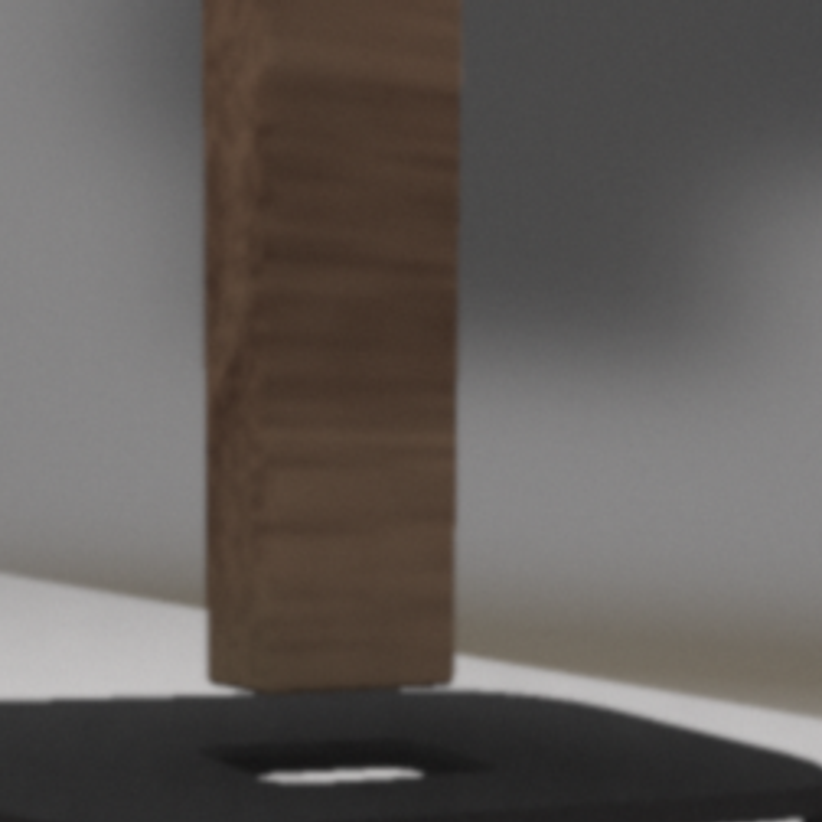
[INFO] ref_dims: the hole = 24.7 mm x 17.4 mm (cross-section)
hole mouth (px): (346, 758)
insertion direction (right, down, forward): [-0.06, 0.98, 0.18]
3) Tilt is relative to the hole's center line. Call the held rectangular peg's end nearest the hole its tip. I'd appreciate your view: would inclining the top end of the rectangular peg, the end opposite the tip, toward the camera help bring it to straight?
Yes
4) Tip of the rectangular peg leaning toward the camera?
Yes
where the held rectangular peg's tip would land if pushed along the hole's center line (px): (326, 755)
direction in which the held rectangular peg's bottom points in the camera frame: [-0.01, 0.99, 0.14]
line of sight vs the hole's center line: 80 deg
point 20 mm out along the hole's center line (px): (357, 558)
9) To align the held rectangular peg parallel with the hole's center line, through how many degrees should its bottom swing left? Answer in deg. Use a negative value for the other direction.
3
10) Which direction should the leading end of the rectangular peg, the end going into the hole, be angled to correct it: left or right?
left
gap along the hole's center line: 7 mm
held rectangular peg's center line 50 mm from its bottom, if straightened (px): (357, 166)
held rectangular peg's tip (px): (330, 685)
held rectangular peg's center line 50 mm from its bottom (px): (331, 168)
